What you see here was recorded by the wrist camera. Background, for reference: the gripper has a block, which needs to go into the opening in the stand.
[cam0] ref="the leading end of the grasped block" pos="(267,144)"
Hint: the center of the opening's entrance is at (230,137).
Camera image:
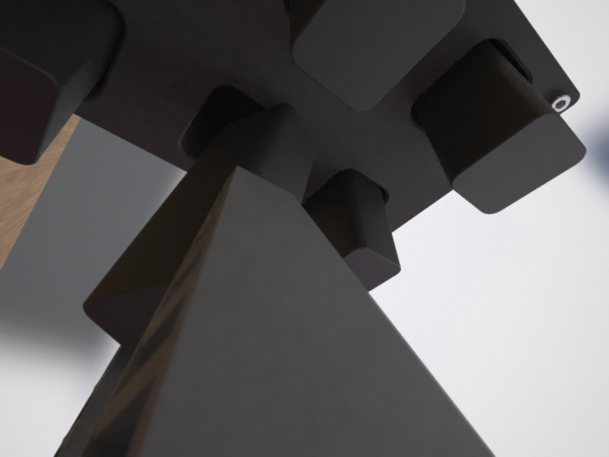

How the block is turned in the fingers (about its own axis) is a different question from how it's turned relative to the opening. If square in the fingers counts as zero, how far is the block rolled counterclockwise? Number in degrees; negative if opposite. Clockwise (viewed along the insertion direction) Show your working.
Across its leading end, its midline runs from (251,114) to (282,171)
Square in the fingers, that would run from (239,124) to (294,162)
So it's rolled about 30° clockwise
Answer: -30

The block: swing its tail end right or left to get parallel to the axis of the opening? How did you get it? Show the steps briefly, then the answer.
Leading end at (267,144)
10 mm back along its center line: (259,159)
If it were straight, that would be at (266,163)
The difference has a component of 7.2 px left
At about 3.44 px/mm, that's 7.2 / 3.44 = 2.1 mm
Its tail end leans asin(2.1 / 10) = 12° that way, so its leading end points right
Answer: Right

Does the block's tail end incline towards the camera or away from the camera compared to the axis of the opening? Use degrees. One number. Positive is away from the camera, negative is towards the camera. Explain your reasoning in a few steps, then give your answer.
If it were straight, the block would be seen about 35° from end-on
It's seen about 29° from end-on
Its tail end leans 35 - 29 = 6° towards the camera, so its leading end points away from the camera
Answer: -6

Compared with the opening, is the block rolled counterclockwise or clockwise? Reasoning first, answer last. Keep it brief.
Across its leading end, its midline runs from (251,114) to (282,171)
Matched to the opening, that would run from (240,122) to (292,164)
So it's rolled about 26° clockwise
Answer: Clockwise
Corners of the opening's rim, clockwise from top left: (220,79), (289,125), (238,184), (174,149)
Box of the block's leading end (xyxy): [216, 98, 318, 182]
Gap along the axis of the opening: 3.3 mm
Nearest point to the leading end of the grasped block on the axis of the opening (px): (229,143)
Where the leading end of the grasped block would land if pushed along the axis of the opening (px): (267,138)
